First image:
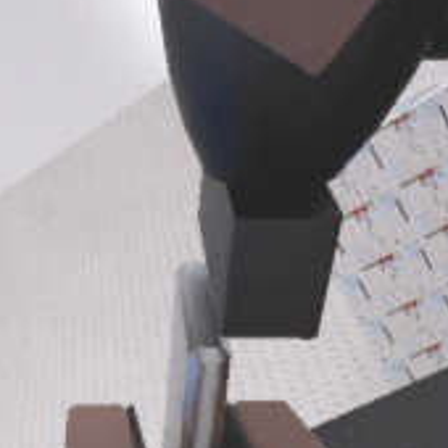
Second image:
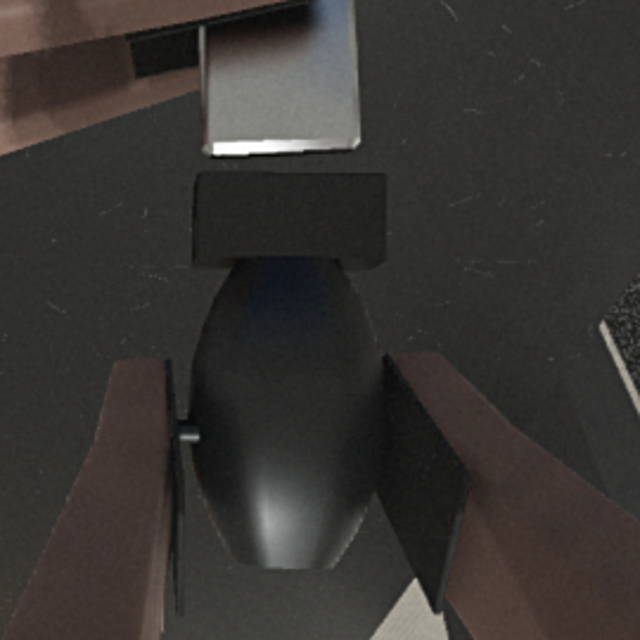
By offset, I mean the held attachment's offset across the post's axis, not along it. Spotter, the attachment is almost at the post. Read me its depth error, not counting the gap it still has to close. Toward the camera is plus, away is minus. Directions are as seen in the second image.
-5.6 mm

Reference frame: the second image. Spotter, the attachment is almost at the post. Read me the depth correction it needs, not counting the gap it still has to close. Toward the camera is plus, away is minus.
+5.6 mm

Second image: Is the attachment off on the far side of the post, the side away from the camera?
Yes

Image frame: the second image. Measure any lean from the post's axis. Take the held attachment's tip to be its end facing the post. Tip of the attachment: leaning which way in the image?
Right

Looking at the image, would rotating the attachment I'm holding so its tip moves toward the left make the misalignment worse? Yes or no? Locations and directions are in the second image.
No

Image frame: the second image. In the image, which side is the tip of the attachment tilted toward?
Right

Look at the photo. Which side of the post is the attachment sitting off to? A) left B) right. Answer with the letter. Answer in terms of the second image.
B
